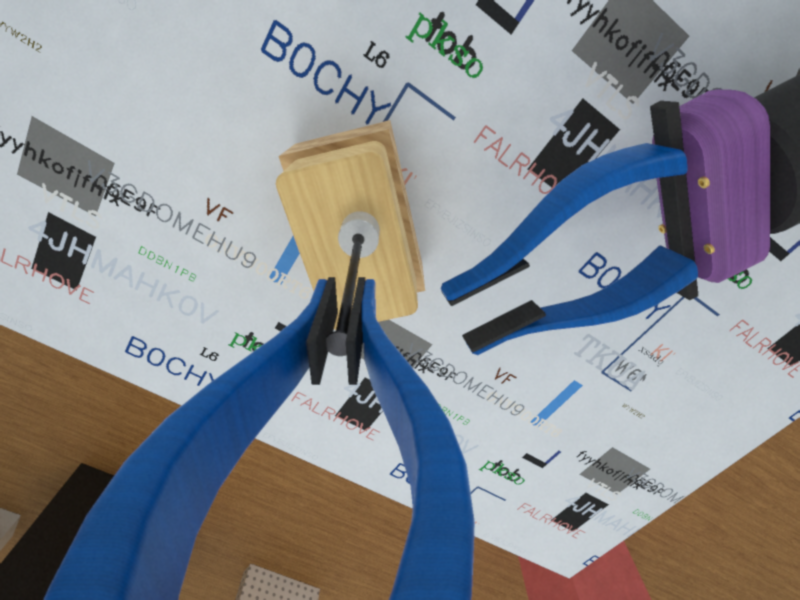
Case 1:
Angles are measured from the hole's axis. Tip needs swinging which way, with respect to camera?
Away from the camera.
